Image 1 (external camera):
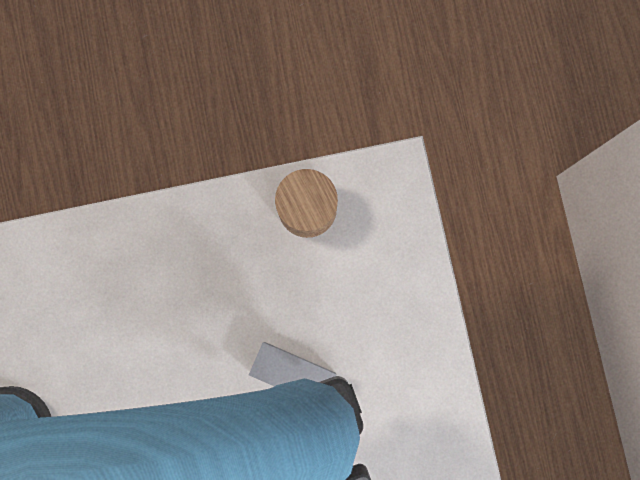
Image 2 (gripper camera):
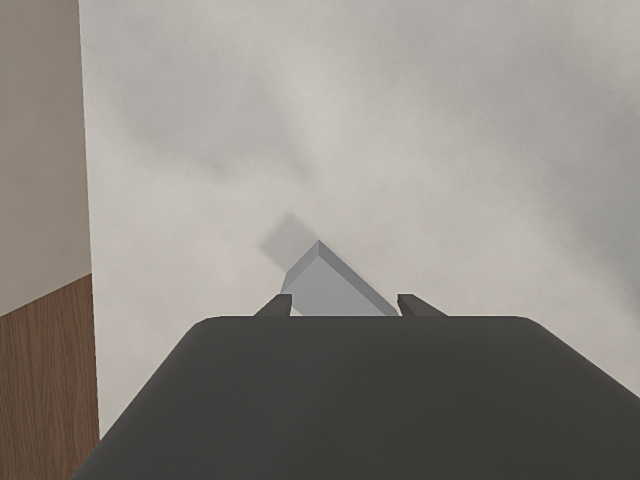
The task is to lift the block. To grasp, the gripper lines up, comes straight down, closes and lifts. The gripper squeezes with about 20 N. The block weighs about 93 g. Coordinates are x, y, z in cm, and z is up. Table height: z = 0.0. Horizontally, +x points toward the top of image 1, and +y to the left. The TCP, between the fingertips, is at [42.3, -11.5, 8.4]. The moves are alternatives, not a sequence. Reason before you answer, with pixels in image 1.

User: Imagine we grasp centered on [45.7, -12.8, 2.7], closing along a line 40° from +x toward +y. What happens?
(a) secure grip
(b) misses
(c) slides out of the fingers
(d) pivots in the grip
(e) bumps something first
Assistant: Open fingertips: [308, 352] and [338, 389]
Their height above the table: 2.7 cm
Way in: clear.
The fingers overlap it by 1.1 cm from their tips.
They meet a corner or a slope.
That's too steep for friction to hold.
Answer: c

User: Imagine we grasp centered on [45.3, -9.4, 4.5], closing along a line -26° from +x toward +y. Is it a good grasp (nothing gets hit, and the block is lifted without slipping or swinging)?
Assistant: Open fingertips: [276, 397] and [297, 353]
Their height above the table: 4.5 cm
Way in: clear.
Between the pads: nothing. They close 0.7 cm short of it.
Answer: No.

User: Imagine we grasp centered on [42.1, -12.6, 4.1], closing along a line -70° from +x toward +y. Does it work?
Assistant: Open fingertips: [299, 416] and [343, 400]
Their height above the table: 4.1 cm
Way in: clear.
Between the pads: nothing. They close 0.3 cm short of it.
Answer: No

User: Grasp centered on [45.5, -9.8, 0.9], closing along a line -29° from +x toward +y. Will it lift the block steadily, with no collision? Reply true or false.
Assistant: Open fingertips: [282, 391] and [304, 351]
Their height above the table: 0.9 cm
Way in: clear.
The fingers overlap it by 2.9 cm from their tips.
Width at the pads: 3.5 cm
Once gripped, the pads press on it about 5° from head-on.
Weight: about 93 g
Center of mass: [293, 373], 0.1 cm horizontally from the middle of where it's gripped
The pads can hold that.
Answer: true
